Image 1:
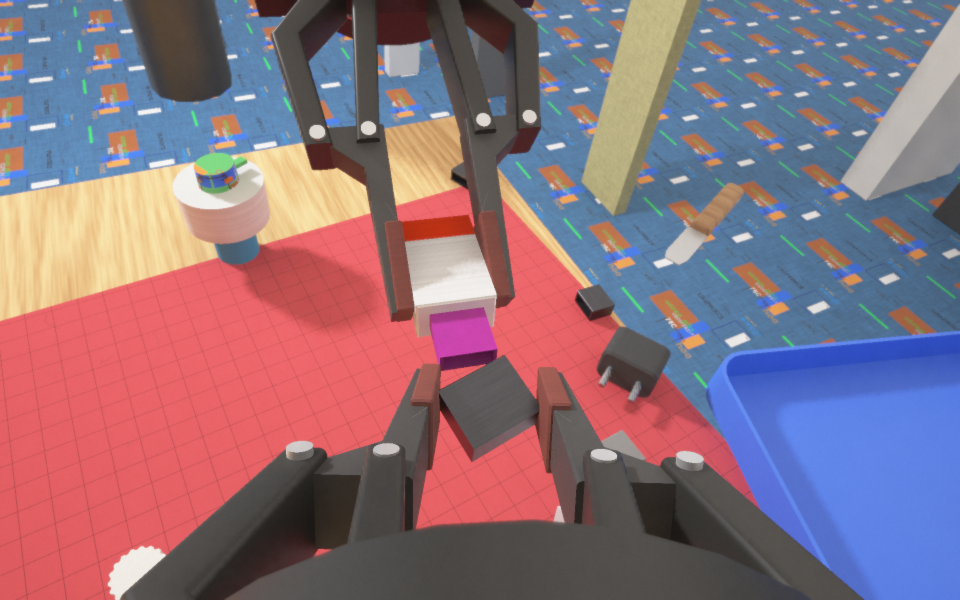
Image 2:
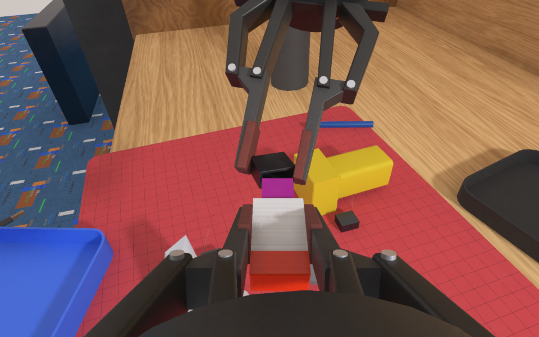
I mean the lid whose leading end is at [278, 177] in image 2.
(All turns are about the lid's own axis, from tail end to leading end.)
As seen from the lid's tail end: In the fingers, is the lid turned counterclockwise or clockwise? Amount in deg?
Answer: 3.5 degrees clockwise
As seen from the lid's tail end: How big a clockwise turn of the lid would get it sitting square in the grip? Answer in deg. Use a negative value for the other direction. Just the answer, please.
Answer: -3.5
